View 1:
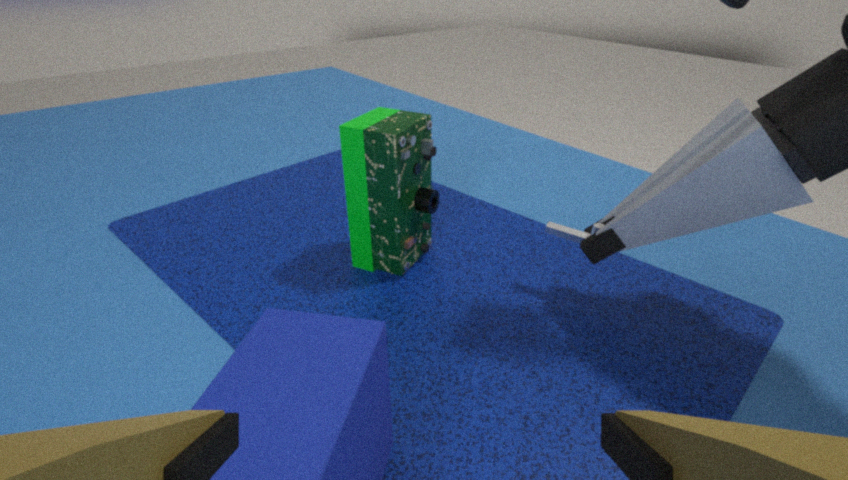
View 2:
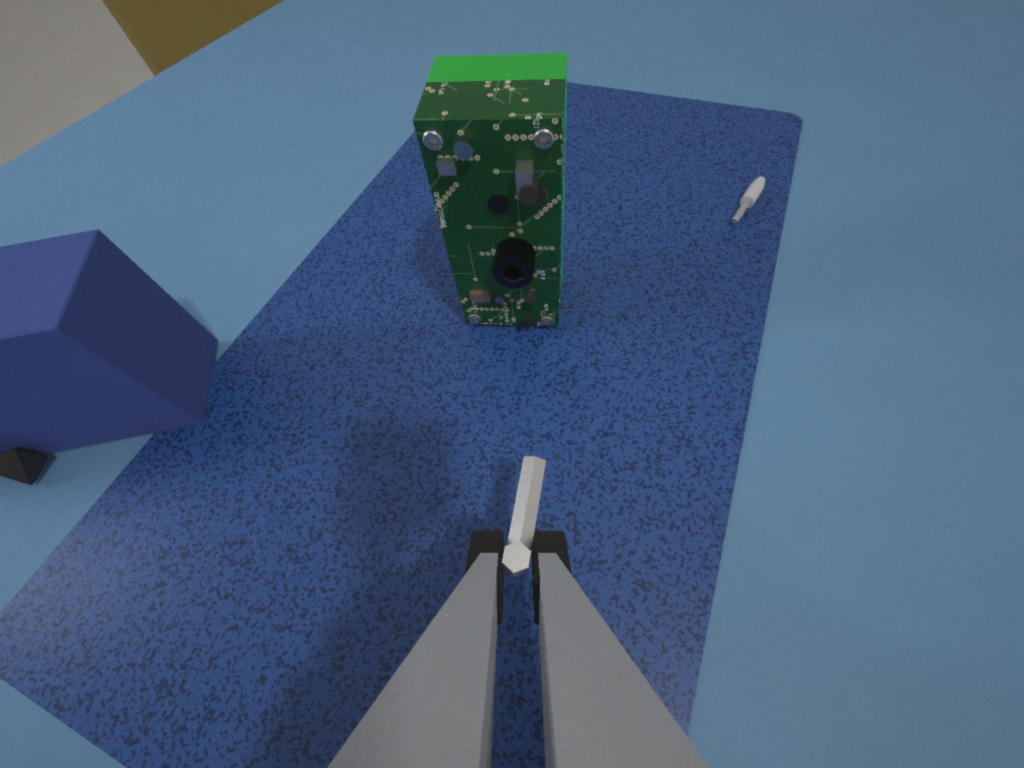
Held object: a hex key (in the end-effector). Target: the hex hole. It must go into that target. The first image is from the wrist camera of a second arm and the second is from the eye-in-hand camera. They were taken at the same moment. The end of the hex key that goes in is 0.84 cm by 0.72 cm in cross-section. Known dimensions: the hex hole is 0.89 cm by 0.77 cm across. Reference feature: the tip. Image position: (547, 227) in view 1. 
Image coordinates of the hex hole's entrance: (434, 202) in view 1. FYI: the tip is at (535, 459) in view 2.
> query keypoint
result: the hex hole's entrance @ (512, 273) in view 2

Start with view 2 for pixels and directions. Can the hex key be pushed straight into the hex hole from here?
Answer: No. Swing the hex key's tail end 5° right and 3° toward the camera, pivoting on its tip. Twist it 4° counterclockwise, as seen from its tail end. Shift the hex key 15 mm left and 6 mm toward the camera. Then push it straight in.
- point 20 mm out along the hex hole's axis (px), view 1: (461, 208)
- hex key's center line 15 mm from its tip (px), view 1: (569, 233)
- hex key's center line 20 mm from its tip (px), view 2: (524, 520)
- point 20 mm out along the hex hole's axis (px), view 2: (507, 313)
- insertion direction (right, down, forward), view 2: [0.09, -0.87, 0.49]
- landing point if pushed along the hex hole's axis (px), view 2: (548, 288)
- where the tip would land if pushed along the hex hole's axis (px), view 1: (443, 204)
